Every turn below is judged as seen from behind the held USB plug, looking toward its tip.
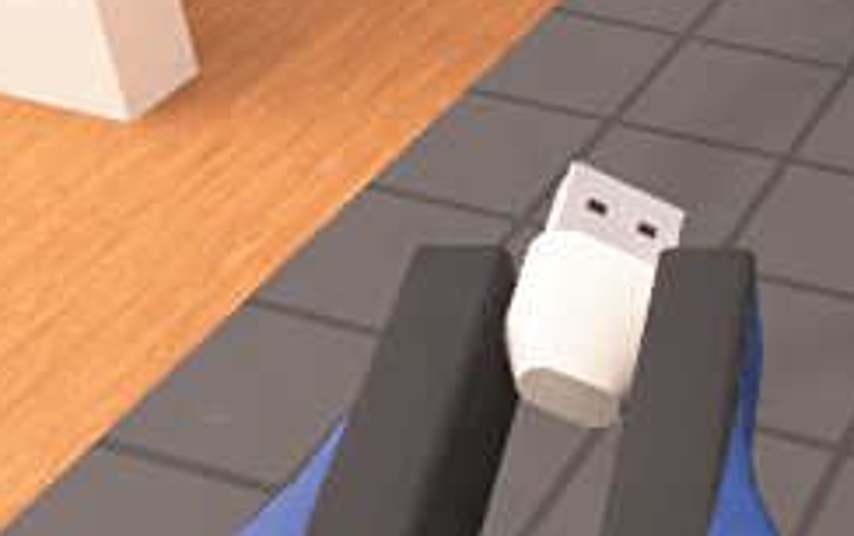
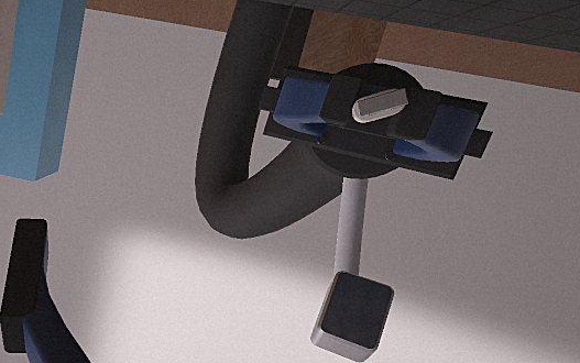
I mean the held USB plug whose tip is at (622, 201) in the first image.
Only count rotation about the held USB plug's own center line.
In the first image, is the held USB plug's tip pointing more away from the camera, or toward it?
Away

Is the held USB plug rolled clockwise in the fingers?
Yes
